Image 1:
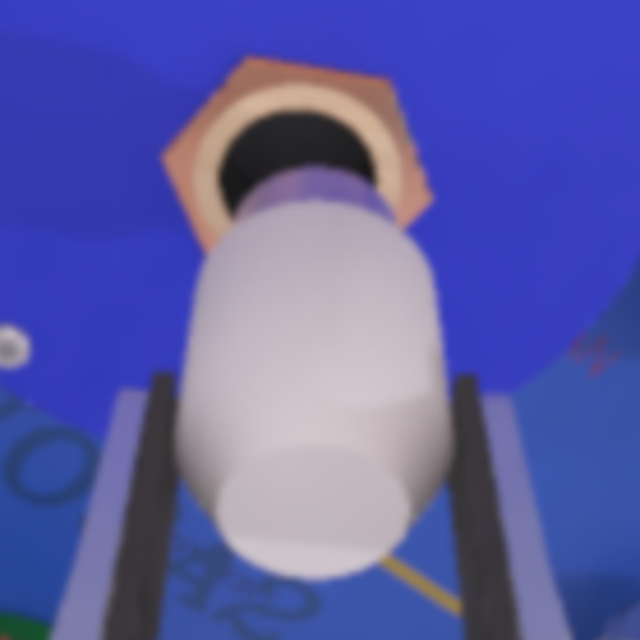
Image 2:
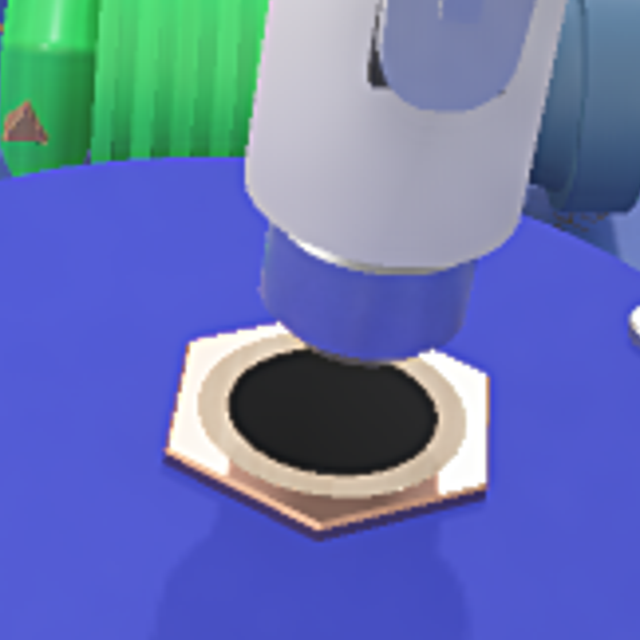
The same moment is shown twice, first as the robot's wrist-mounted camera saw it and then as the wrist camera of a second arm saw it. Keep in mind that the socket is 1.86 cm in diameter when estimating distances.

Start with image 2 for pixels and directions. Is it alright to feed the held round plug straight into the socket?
No. Swing the held round plug's back end 3° left, pivoting on its tip. Move the held round plug 1 mm left and 2 mm to the near side. Then push it straight in.
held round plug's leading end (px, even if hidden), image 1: (316,228)
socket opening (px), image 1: (297,181)
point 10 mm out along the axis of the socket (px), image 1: (297,224)
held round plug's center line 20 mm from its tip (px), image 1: (315,339)
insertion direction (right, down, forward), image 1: [0.00, -0.46, 0.89]
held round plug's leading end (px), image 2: (358,322)
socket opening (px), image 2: (333,410)
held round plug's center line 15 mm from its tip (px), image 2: (385,178)
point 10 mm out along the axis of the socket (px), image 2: (344,316)
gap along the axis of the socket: 8 mm
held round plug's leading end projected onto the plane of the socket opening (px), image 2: (349,396)
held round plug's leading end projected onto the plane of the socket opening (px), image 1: (315,194)
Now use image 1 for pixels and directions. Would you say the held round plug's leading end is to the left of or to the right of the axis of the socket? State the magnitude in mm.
2 mm right
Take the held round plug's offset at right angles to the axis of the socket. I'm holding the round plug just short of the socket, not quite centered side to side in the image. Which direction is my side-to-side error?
Rightward.
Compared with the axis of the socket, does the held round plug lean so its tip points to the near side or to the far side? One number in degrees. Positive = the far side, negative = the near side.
-3
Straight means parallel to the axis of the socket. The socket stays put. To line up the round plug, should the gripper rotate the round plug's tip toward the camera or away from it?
Rotate the tip 3° away from the camera.
